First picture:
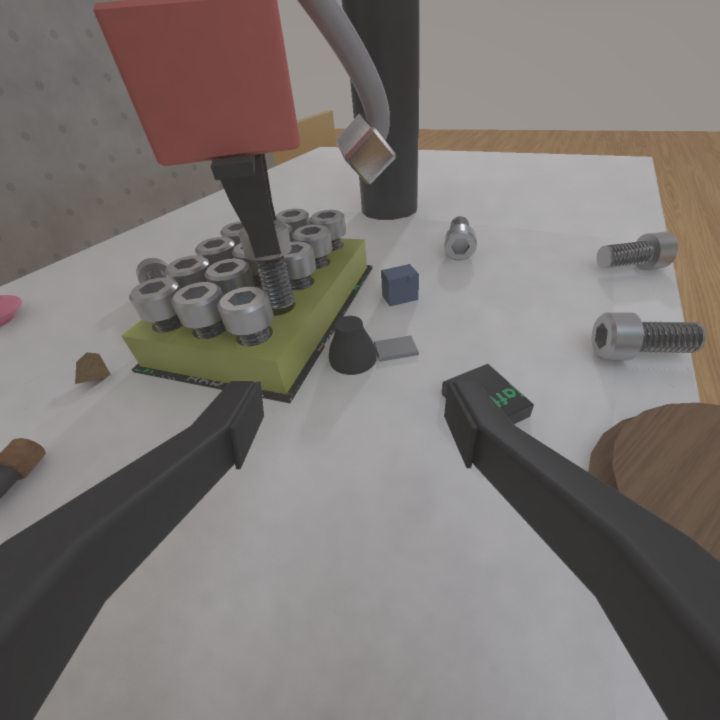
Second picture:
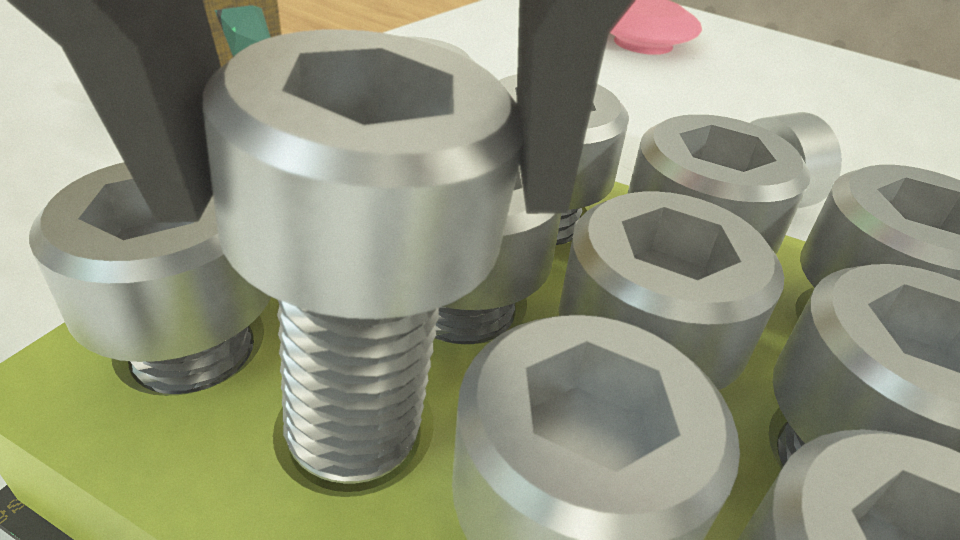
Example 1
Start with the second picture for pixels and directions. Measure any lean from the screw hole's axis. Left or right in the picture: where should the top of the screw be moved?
Left

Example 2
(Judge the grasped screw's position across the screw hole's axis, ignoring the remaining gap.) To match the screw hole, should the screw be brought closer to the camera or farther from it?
Farther

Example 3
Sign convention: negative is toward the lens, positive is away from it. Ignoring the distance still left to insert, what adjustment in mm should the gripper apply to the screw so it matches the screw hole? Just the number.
2
